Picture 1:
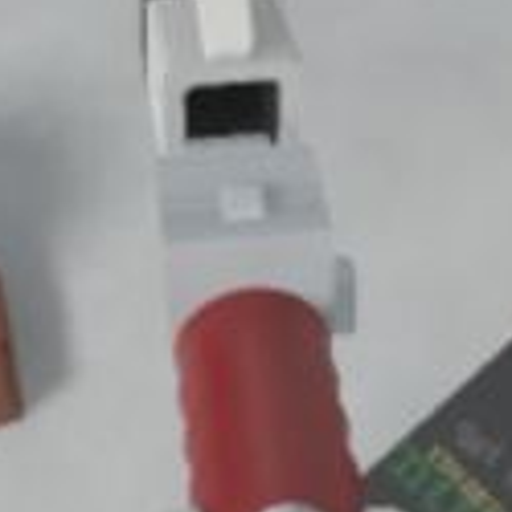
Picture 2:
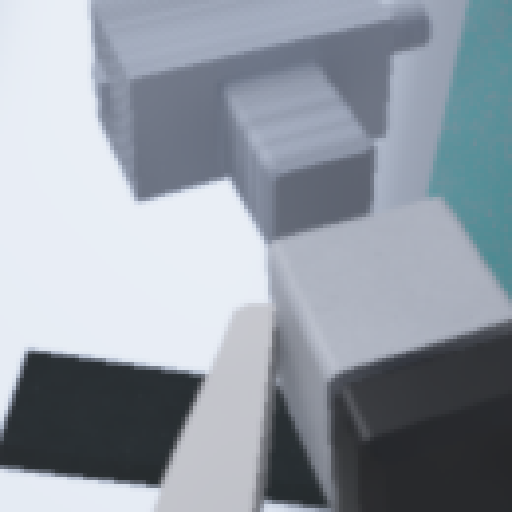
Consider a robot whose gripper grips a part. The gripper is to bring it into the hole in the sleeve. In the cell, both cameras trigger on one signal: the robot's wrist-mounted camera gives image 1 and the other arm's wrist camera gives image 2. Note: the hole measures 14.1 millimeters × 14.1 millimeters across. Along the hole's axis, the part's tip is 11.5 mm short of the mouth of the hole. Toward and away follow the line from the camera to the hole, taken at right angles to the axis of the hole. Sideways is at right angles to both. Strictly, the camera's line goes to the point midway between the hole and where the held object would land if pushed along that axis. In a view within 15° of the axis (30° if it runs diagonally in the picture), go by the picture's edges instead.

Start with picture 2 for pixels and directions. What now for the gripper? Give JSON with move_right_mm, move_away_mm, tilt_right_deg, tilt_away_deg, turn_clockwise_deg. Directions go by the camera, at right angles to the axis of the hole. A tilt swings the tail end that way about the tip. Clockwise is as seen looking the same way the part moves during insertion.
{"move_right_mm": -1.1, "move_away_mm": 2.6, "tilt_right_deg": 2, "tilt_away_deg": 5, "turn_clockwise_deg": 3}
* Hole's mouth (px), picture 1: (231, 120)
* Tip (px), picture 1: (225, 174)
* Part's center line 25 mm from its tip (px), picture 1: (243, 292)
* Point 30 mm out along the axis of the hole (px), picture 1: (270, 262)
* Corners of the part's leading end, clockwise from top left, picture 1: (178, 141), (268, 133), (270, 205), (183, 212)
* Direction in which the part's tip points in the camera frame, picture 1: [-0.10, -0.58, 0.81]
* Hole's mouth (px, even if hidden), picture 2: (360, 290)
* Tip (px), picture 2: (324, 203)
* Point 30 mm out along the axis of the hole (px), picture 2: (275, 130)
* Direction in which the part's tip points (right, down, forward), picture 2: [0.43, 0.50, -0.75]
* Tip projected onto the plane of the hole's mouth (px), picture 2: (360, 270)
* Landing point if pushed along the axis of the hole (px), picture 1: (212, 123)
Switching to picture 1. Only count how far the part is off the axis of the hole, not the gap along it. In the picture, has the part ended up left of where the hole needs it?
Yes
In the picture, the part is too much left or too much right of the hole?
Too much left
